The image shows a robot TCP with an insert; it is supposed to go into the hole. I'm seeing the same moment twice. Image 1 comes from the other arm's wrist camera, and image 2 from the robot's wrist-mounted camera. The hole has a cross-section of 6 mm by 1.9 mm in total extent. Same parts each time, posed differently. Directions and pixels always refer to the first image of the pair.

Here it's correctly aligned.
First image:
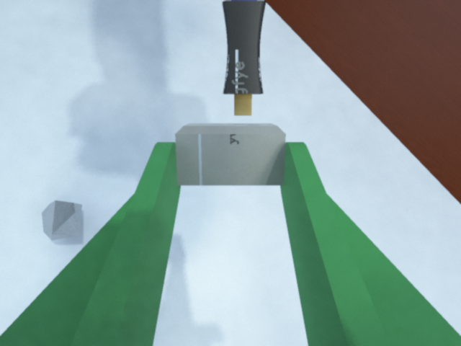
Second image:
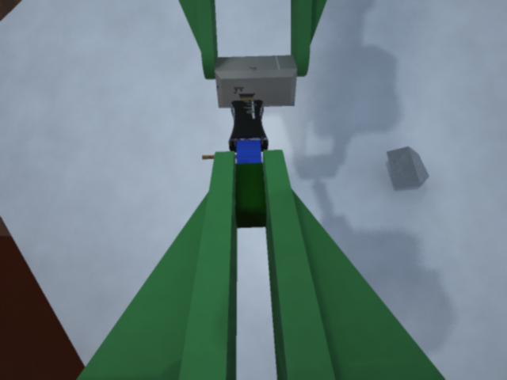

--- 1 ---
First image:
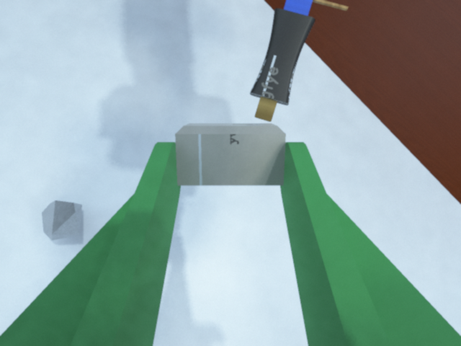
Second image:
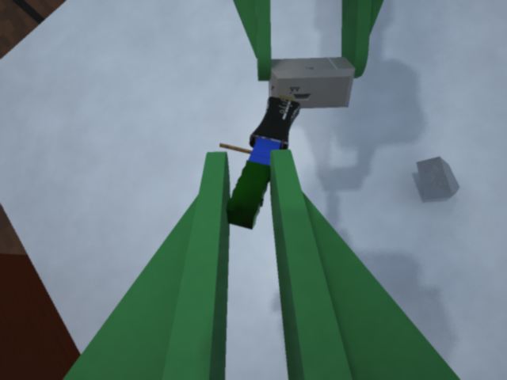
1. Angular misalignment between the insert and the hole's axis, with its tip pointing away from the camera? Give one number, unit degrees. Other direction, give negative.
-6
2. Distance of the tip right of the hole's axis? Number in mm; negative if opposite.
5.7
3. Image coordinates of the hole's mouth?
(242, 124)
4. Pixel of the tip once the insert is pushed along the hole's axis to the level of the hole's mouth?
(262, 124)
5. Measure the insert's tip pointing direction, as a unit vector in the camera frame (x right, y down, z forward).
[-0.28, 0.95, 0.14]
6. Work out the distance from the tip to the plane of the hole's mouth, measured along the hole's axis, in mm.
1.3 mm

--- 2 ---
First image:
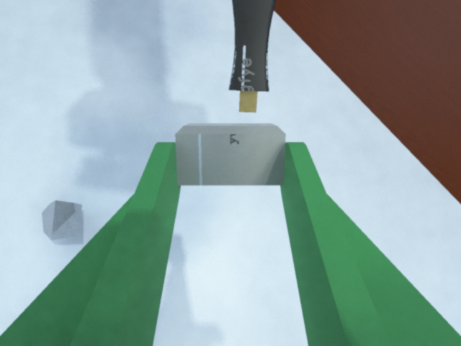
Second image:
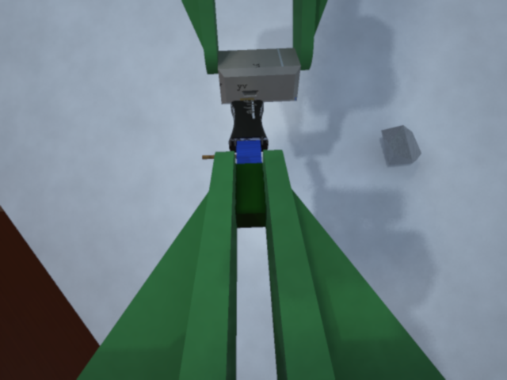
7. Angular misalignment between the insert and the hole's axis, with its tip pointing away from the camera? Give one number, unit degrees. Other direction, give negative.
7
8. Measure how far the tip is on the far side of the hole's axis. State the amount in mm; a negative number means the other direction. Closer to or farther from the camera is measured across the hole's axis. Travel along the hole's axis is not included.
0.4
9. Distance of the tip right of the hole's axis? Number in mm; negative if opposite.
1.3
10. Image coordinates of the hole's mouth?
(242, 124)
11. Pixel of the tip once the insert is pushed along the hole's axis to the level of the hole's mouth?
(247, 124)
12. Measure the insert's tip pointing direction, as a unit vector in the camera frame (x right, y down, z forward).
[-0.04, 0.94, 0.35]
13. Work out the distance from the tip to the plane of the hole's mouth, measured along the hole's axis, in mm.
3.4 mm

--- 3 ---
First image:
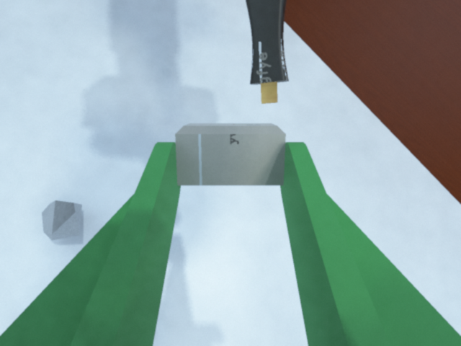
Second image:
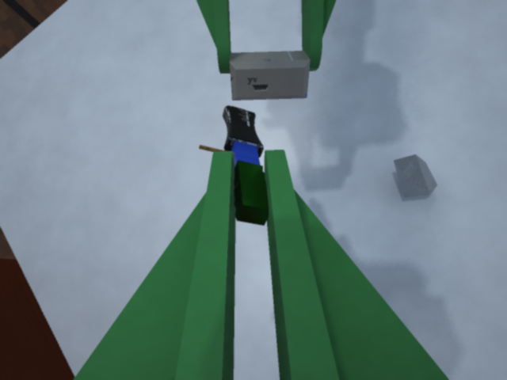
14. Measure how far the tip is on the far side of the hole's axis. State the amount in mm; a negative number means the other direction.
6.3
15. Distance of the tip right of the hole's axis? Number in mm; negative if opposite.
8.0
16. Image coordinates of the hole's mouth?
(242, 124)
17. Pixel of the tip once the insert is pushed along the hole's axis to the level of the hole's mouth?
(269, 122)
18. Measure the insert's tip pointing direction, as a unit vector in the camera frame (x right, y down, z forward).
[0.07, 0.97, 0.23]
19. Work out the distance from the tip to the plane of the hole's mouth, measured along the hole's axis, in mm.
5.9 mm

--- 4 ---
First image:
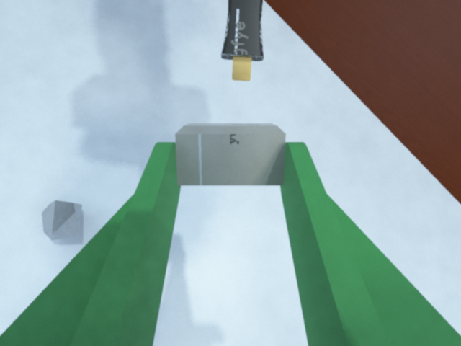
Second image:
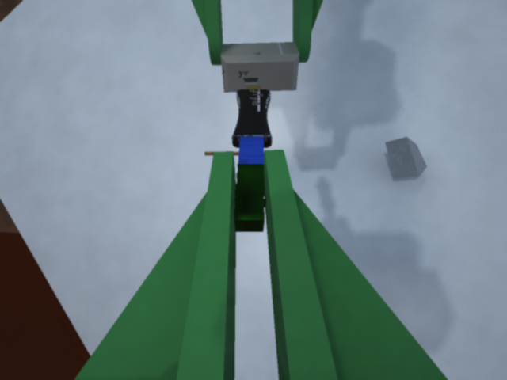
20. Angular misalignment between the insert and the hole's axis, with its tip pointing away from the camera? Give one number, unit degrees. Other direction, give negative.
-7
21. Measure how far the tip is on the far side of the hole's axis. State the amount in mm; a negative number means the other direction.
-2.6
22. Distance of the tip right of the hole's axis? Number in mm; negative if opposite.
-0.6
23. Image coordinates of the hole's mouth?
(242, 124)
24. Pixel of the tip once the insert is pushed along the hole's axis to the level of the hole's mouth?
(240, 124)
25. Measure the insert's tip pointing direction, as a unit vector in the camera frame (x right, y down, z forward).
[-0.05, 0.99, 0.12]
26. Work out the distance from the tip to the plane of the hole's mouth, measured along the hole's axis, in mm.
11.8 mm
